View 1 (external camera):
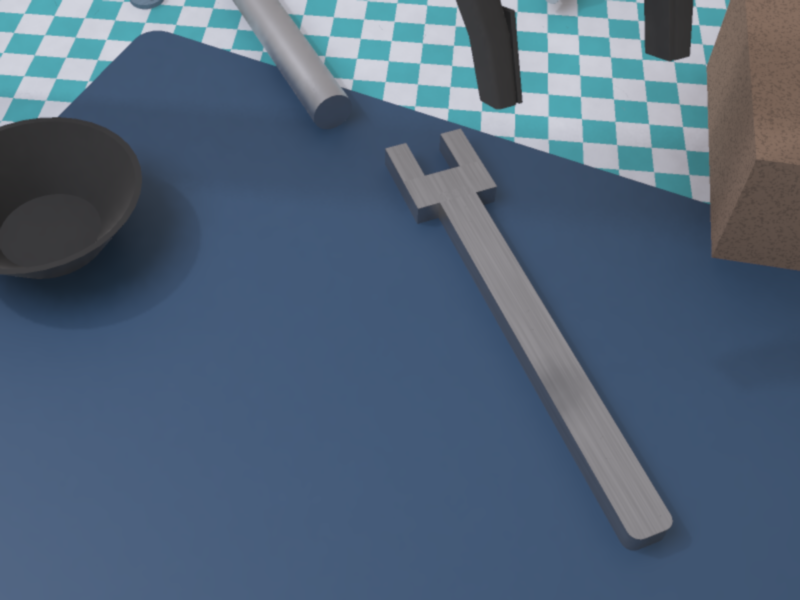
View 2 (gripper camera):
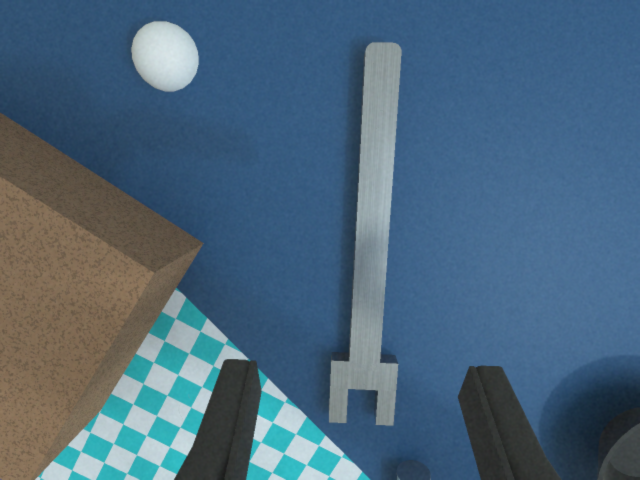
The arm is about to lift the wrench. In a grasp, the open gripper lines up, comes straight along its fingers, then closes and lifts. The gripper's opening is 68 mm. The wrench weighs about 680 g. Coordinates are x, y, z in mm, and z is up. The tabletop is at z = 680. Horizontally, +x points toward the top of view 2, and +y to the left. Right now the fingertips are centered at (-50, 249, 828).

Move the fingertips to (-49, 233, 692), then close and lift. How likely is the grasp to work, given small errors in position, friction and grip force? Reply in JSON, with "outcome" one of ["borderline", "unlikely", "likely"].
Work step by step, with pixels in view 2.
Open fingertips: (320, 266) and (418, 268)
Their height above the table: 12 mm
Way in: clear.
The fingers overlap it by 5 mm from their tips.
Width at the pads: 22 mm
Once gripped, the pads press on it head-on.
Weight: about 680 g
Center of mass: (369, 267)
The pads can hold that.
Answer: {"outcome": "likely"}

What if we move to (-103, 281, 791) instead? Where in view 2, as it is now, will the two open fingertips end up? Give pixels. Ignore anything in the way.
(209, 433) and (355, 438)

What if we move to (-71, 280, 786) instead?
(210, 364) and (357, 368)

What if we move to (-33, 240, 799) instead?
(294, 296) and (463, 299)

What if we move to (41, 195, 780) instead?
(404, 111) and (572, 111)
